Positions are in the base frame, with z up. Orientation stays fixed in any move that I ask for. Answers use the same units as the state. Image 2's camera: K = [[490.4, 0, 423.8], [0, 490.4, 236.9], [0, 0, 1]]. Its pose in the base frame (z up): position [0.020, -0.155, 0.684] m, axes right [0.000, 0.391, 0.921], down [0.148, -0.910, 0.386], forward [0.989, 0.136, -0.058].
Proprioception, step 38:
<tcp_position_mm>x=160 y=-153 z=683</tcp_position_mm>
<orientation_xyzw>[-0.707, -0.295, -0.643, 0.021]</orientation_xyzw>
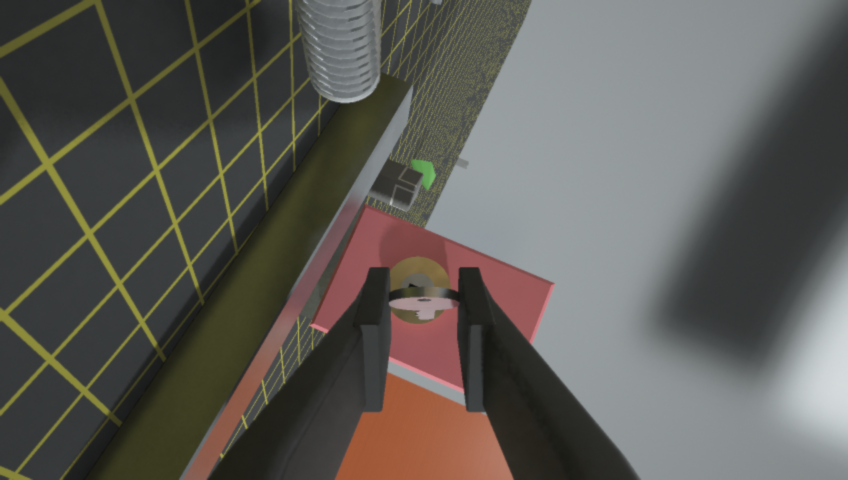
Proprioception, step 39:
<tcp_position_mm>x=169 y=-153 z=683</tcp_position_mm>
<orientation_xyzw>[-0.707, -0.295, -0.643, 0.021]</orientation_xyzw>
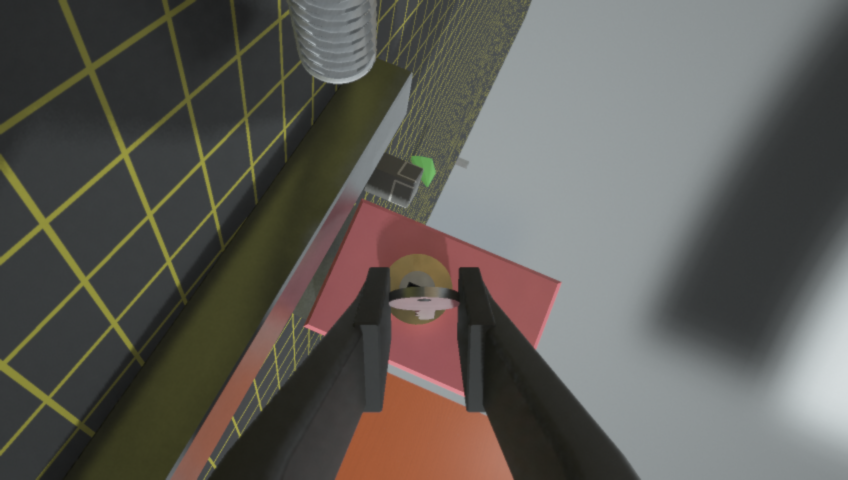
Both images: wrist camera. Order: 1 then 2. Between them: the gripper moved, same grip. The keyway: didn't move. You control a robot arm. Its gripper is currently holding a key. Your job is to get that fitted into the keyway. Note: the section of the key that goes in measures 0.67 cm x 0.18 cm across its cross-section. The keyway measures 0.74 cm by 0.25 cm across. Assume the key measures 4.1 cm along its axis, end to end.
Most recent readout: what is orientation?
[-0.707, -0.295, -0.643, 0.021]

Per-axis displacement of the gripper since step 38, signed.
x=9 y=0 z=0

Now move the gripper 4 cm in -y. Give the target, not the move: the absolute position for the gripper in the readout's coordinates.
x=169 y=-193 z=683
